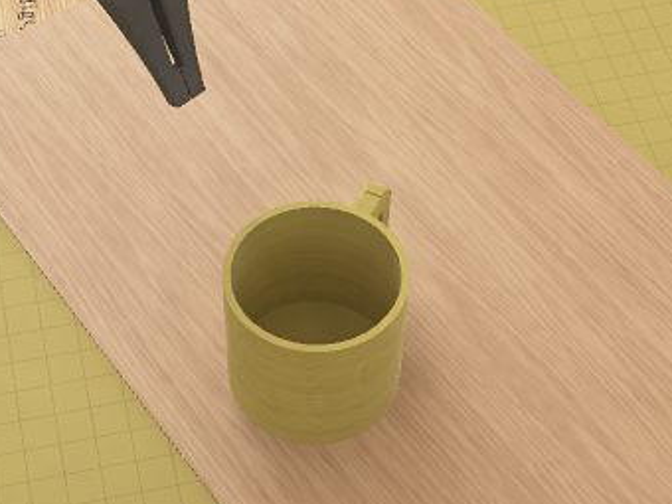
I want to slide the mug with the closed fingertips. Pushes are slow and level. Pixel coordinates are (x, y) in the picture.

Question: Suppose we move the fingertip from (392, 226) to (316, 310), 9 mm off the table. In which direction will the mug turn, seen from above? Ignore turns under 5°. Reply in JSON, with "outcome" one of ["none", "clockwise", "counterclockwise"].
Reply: {"outcome": "counterclockwise"}
